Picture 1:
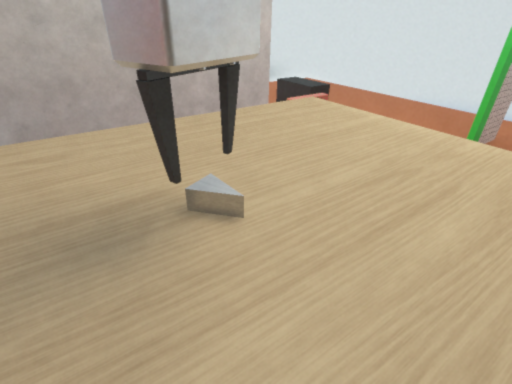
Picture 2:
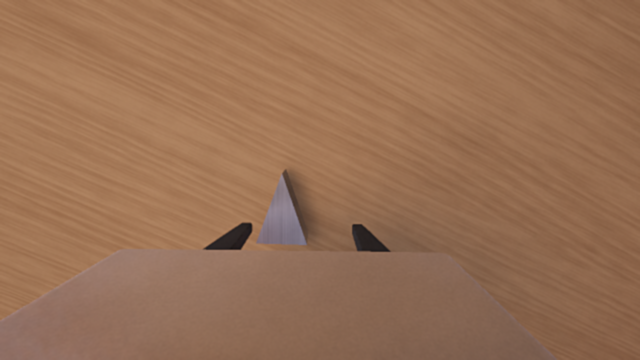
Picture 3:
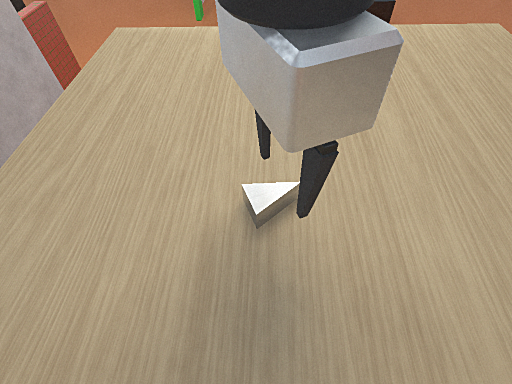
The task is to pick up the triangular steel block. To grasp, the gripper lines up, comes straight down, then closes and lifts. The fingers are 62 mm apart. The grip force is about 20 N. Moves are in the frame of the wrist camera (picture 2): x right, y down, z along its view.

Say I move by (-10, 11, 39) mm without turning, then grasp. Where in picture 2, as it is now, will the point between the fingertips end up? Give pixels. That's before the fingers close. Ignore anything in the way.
(292, 232)

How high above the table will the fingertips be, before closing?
16 mm

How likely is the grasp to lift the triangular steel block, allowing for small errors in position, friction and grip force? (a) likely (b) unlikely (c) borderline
a

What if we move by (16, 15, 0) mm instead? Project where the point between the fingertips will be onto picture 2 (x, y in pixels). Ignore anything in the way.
(327, 252)

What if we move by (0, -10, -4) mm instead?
(301, 213)

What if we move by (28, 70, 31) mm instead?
(342, 315)

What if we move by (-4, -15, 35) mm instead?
(299, 199)

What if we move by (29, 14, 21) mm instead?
(345, 242)

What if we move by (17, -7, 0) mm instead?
(328, 216)

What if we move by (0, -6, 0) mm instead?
(302, 218)
